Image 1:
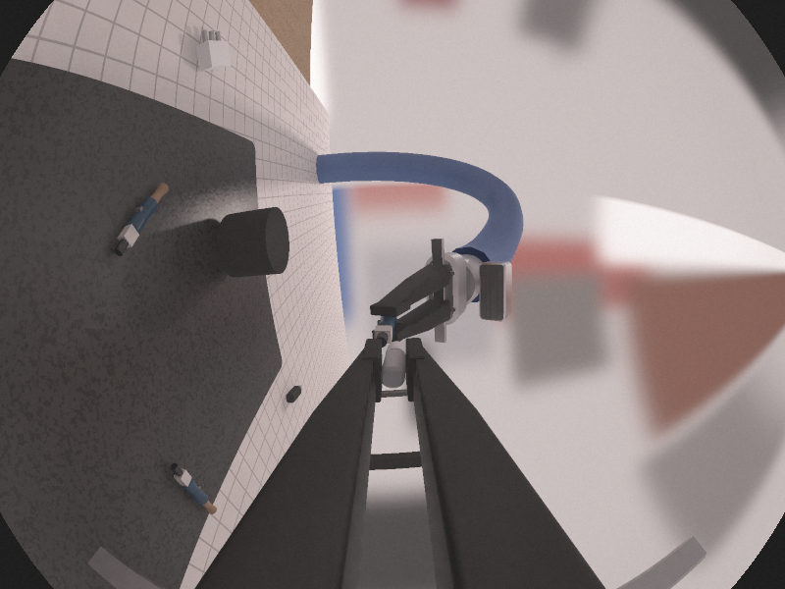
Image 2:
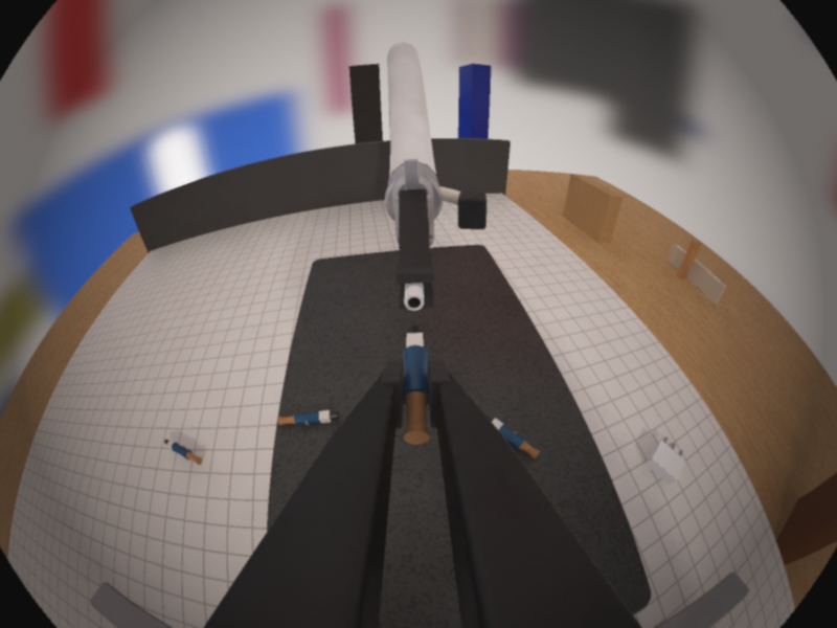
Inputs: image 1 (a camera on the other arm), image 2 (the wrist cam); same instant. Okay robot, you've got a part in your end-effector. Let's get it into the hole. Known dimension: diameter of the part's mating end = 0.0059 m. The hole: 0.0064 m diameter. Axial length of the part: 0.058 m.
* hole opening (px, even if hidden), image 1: x=397, y=350
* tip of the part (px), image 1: x=380, y=342
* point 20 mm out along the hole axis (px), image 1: x=399, y=335
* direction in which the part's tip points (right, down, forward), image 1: [-0.08, 0.19, -0.98]
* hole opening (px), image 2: x=414, y=302
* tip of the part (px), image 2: x=415, y=330
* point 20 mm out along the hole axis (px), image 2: x=414, y=327
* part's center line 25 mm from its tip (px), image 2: x=415, y=368
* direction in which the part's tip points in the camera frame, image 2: [-0.02, -0.56, 0.83]
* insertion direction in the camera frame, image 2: [-0.02, -0.56, 0.83]
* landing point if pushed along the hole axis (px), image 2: x=414, y=317
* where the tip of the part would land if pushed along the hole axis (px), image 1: x=378, y=350
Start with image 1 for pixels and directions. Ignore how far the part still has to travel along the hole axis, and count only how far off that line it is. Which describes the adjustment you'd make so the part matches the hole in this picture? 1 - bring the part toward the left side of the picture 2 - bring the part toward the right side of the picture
2
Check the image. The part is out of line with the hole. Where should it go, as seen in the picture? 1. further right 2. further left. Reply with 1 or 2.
1
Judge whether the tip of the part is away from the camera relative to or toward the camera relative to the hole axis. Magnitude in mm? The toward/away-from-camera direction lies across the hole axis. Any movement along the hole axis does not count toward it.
2 mm away
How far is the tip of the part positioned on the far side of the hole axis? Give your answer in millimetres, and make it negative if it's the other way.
2
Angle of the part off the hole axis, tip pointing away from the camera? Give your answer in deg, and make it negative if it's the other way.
0
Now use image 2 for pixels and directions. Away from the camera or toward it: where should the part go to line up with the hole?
Toward it
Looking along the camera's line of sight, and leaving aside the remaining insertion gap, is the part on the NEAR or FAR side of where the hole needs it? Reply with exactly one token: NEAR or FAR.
FAR
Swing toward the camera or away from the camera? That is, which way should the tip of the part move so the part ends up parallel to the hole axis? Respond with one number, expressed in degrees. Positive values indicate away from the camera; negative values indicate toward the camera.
0
